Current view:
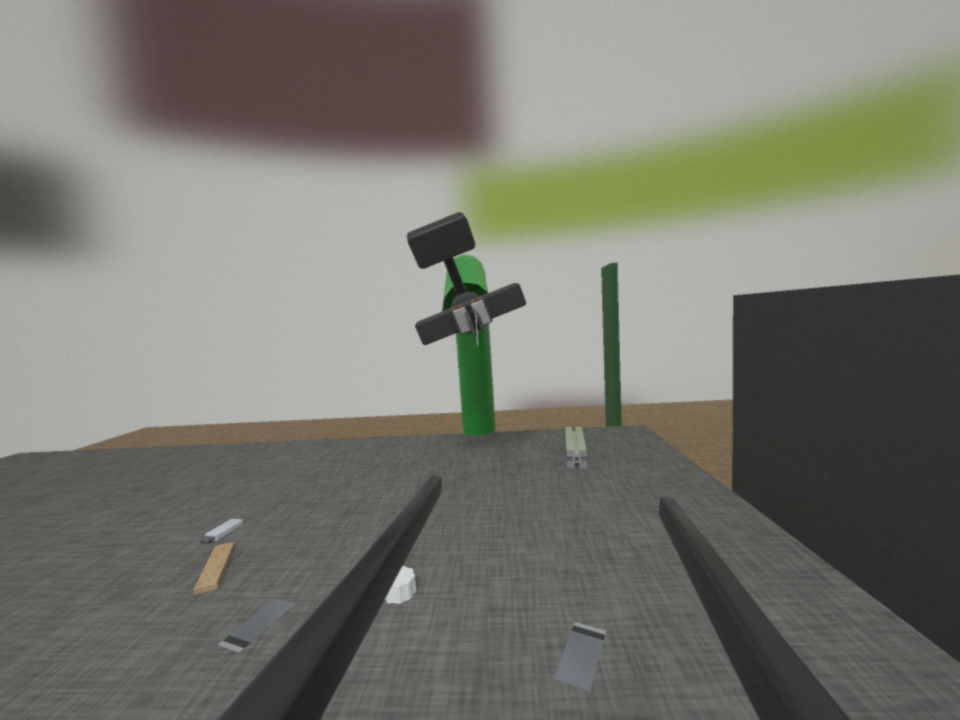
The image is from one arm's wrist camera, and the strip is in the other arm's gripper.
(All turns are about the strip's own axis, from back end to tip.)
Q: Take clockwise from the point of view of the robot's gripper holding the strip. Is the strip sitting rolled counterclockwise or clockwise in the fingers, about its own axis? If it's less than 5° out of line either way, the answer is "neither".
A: counterclockwise
